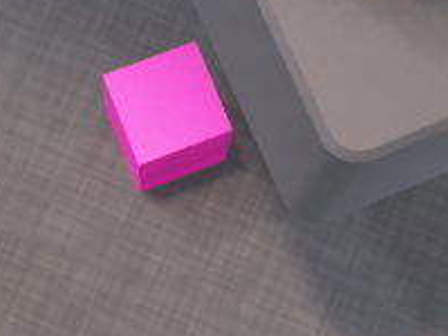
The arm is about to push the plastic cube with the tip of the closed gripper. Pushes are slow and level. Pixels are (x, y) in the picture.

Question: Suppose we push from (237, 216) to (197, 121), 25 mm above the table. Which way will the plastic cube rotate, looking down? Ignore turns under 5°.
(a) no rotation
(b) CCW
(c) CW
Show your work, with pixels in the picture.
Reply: In the picture, it goes mostly up.
The center of mass is at (166, 120). Projected to the push's height, it's at (166, 110).
The push's line passes right of the center of mass.
Pushing up, right of the center of mass, turns it counterclockwise.
Answer: b
